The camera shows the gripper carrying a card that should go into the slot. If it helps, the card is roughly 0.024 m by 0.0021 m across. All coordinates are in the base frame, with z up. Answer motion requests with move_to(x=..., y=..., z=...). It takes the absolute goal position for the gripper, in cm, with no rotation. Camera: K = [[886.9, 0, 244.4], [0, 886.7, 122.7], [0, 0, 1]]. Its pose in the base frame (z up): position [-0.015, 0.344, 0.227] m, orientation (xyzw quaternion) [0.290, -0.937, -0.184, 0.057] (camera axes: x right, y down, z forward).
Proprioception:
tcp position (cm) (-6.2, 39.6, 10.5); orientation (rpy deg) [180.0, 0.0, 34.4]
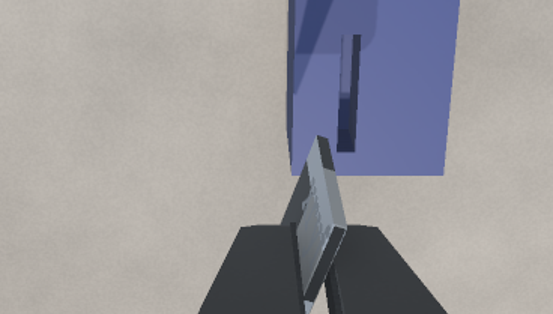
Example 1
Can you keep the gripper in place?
move_to(x=-6.2, y=39.6, z=10.5)
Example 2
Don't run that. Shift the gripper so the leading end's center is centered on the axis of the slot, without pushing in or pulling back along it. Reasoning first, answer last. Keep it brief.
Now at (-6.2, 39.6, 10.5)
Move by (-0.5, -1.3, 0.0)
x: -6.2 - 0.5 = -6.7
y: 39.6 - 1.3 = 38.3
z: 10.5 + 0.0 = 10.5
So: move_to(x=-6.7, y=38.3, z=10.5)
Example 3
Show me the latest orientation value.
[180.0, 0.0, 34.4]
